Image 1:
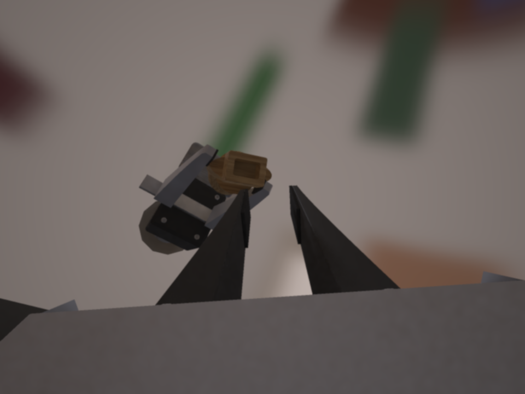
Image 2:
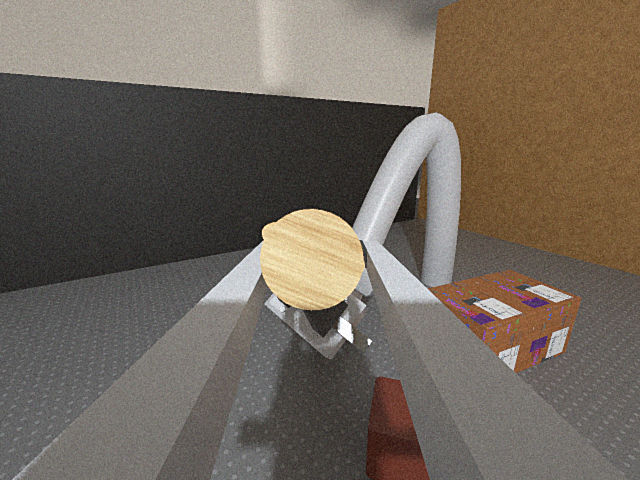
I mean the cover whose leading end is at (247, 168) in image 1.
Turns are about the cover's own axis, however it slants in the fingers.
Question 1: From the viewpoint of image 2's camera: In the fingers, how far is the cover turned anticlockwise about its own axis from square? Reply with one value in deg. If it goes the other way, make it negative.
-21

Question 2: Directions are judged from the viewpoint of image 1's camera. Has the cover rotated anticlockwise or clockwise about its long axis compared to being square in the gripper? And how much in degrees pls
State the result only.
Anticlockwise, 21°

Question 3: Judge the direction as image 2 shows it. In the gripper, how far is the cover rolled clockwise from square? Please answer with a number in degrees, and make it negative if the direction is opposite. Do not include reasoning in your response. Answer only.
21
